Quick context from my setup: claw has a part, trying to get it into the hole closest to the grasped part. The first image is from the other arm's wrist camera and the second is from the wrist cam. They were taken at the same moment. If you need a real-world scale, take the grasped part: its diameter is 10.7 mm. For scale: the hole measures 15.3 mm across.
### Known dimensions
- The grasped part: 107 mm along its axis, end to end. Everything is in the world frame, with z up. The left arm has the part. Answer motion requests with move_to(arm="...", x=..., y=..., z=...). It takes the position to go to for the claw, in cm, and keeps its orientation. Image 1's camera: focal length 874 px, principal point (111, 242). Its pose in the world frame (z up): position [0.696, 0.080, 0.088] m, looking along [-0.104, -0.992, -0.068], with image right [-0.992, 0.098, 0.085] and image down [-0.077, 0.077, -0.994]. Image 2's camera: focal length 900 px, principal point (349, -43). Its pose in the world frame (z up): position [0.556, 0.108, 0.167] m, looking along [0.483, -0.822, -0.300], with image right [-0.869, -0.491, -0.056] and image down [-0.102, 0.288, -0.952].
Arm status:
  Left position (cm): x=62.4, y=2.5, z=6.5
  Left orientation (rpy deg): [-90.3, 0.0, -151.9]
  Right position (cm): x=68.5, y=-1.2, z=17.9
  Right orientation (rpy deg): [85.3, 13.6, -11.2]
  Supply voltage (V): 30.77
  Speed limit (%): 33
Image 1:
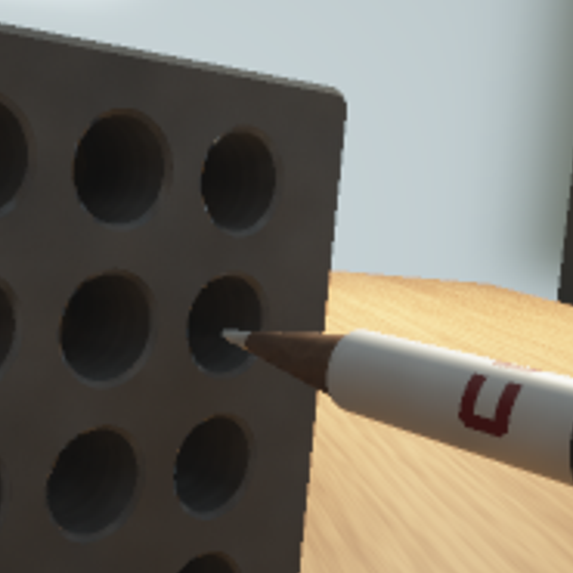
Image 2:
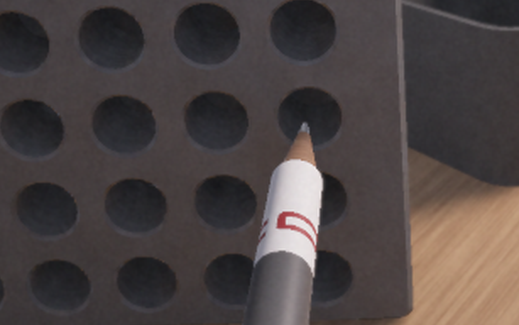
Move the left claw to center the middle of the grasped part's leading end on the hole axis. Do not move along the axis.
move_to(arm="left", x=62.3, y=2.4, z=6.6)
